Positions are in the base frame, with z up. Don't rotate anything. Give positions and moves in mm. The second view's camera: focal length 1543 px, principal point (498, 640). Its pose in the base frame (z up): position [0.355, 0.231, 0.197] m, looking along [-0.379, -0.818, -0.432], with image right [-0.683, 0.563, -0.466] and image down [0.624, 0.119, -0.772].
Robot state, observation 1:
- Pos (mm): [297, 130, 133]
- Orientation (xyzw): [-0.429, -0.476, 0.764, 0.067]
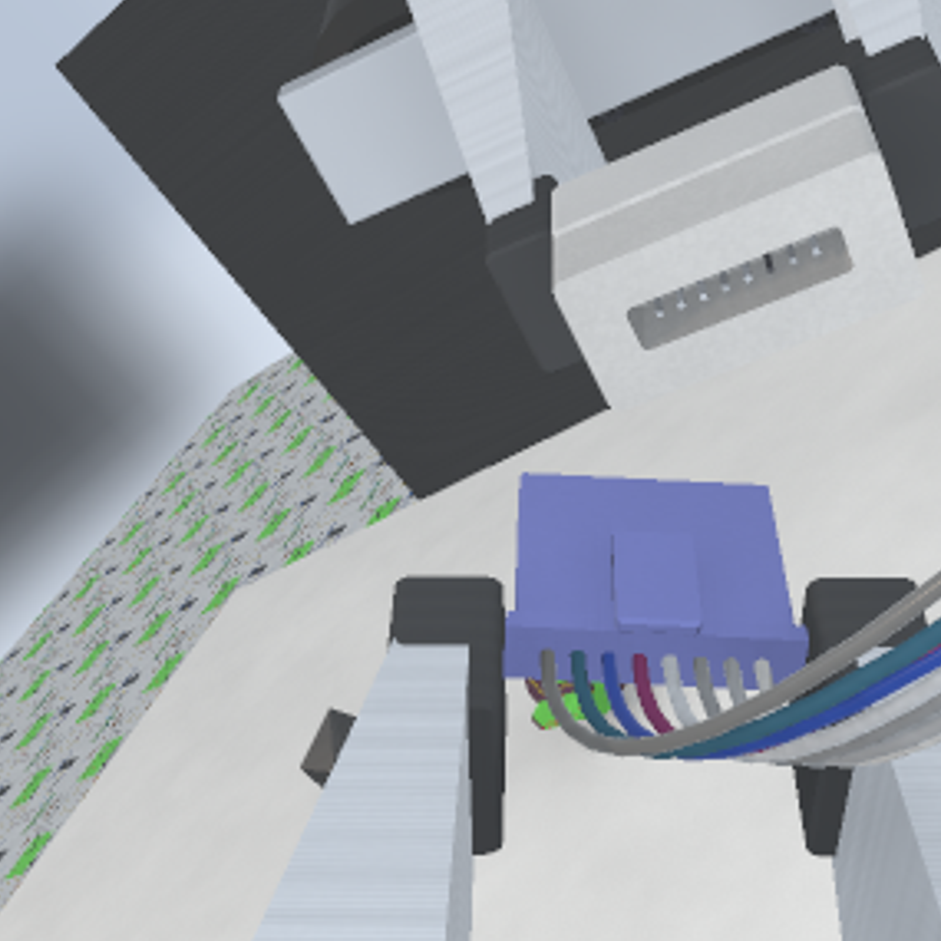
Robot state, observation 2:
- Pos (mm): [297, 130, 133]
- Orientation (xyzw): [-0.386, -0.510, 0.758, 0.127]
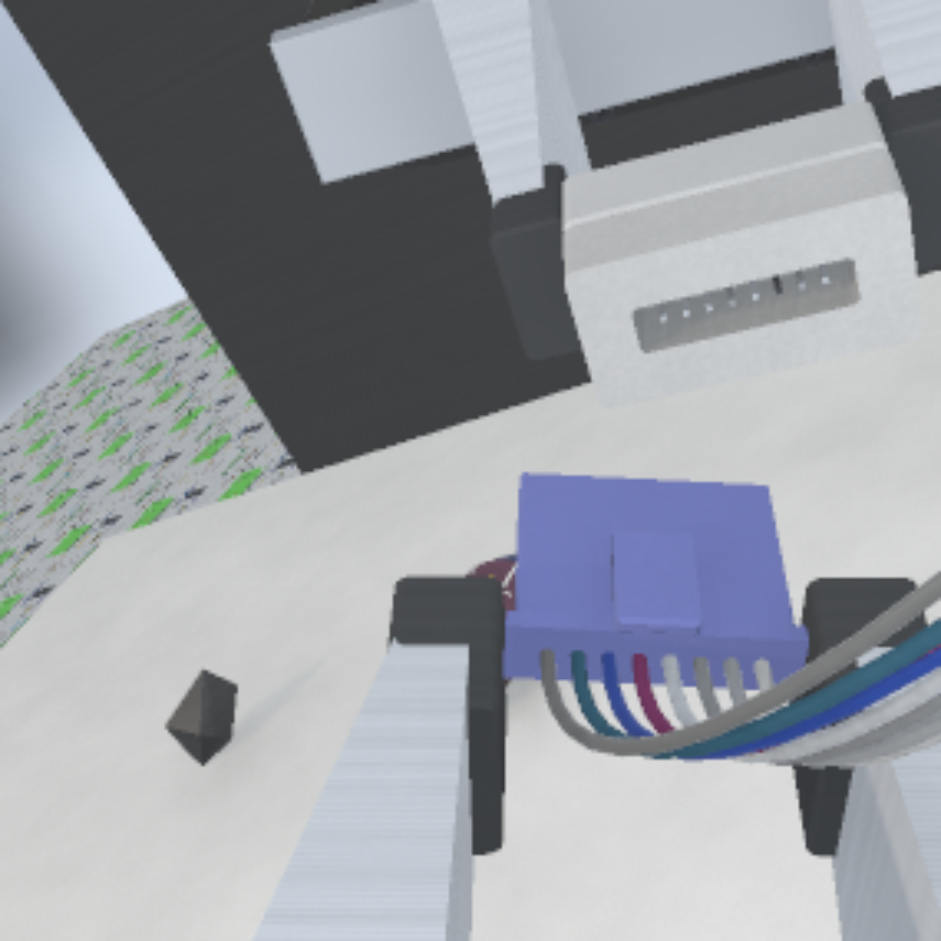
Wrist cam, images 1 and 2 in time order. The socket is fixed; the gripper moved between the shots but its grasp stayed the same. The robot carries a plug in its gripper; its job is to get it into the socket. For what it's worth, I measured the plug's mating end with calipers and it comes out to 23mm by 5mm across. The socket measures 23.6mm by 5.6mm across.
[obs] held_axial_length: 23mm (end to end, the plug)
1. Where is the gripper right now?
[297, 130, 133]

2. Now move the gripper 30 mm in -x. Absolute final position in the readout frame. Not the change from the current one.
[267, 130, 133]

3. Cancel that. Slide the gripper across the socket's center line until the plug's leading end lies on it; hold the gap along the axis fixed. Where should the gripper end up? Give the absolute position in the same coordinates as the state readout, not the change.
[288, 139, 130]
